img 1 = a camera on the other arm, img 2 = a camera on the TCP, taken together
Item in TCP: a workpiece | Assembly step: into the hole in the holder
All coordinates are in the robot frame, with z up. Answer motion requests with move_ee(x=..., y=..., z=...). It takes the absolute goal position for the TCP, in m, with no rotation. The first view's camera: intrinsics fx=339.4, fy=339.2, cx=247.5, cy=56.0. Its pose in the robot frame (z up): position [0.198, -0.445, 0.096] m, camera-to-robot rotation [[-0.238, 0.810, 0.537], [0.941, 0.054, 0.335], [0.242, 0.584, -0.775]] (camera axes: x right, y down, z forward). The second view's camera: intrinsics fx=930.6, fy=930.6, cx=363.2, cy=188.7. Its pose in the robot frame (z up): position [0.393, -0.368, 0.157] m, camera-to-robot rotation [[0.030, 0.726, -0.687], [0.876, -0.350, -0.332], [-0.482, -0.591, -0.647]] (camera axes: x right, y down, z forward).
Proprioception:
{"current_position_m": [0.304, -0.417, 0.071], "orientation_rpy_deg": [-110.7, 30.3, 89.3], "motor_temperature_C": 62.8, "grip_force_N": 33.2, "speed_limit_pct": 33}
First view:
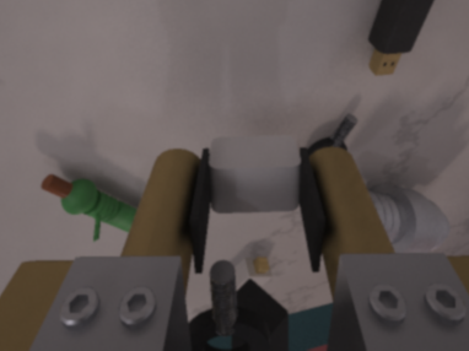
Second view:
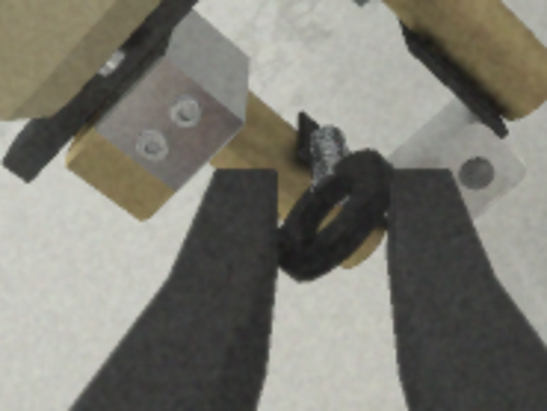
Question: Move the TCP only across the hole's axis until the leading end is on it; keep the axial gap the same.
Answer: move_ee(x=0.306, y=-0.398, z=0.053)
